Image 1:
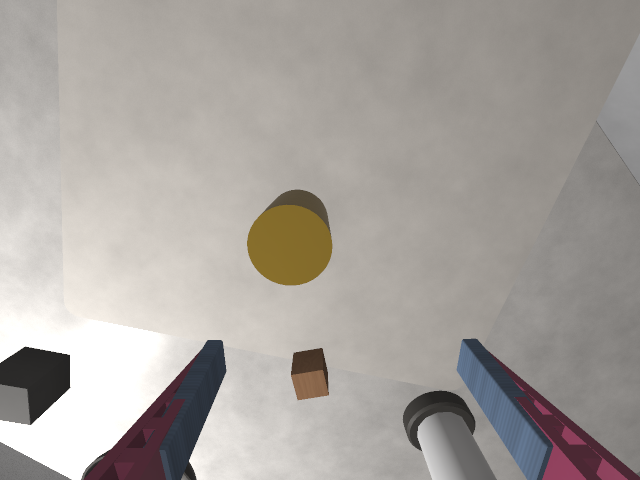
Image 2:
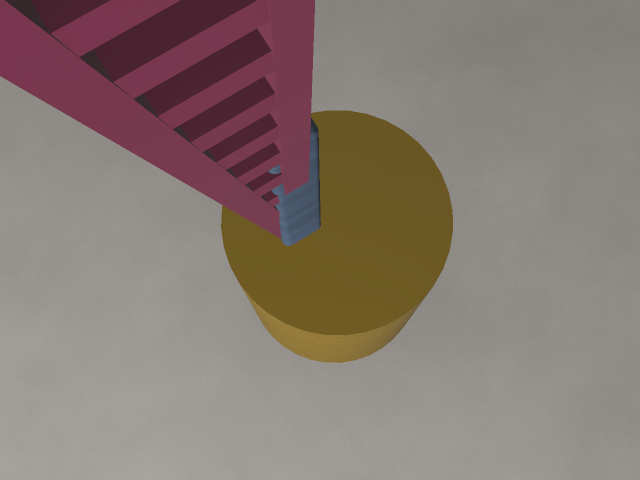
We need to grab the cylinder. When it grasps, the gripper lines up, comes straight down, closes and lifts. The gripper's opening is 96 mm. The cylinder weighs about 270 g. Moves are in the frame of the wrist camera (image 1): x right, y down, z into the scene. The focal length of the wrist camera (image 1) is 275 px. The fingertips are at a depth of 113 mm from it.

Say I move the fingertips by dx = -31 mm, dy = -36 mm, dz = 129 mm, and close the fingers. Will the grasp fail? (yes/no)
no

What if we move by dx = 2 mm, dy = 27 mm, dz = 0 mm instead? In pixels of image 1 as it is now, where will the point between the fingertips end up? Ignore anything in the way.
[347, 421]

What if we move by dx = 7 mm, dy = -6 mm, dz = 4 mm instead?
[358, 336]

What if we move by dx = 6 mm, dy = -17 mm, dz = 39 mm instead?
[347, 295]

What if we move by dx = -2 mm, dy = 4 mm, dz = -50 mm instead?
[350, 462]

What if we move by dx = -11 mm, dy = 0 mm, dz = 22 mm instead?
[316, 336]

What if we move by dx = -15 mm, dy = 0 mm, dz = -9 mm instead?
[304, 365]

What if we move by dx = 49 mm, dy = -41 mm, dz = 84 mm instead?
[401, 248]
